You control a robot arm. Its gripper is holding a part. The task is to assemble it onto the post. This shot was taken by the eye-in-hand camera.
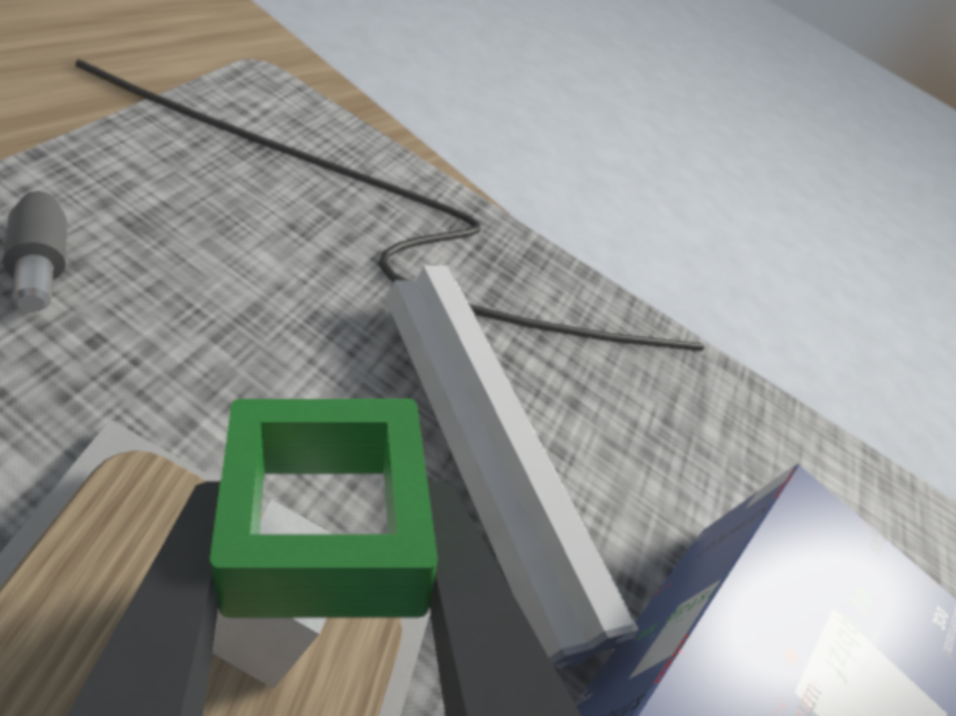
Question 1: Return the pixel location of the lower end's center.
[323, 526]
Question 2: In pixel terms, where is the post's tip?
[294, 563]
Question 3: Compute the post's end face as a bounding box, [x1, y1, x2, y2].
[227, 499, 354, 633]
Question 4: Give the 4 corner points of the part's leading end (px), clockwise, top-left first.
[237, 450], [410, 450], [429, 619], [217, 619]
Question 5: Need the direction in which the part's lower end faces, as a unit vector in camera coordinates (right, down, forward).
[0.00, 0.79, 0.61]
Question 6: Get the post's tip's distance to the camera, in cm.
13.2 cm
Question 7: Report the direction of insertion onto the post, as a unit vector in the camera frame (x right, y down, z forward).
[-0.31, 0.68, 0.66]
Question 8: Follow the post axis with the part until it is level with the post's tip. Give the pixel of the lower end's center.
[298, 564]
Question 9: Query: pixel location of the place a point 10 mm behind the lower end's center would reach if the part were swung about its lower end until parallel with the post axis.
[345, 494]
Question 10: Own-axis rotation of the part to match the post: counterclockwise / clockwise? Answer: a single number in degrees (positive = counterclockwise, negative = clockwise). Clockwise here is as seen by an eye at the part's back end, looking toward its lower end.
-21
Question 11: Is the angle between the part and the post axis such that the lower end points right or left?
right
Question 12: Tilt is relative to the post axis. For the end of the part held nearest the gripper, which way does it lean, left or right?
left
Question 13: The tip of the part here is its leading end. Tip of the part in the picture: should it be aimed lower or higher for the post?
higher
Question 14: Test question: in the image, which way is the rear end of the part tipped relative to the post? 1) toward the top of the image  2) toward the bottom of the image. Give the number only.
1
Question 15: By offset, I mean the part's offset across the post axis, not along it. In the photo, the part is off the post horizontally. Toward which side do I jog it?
The left side
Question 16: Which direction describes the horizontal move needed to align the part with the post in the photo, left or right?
Left
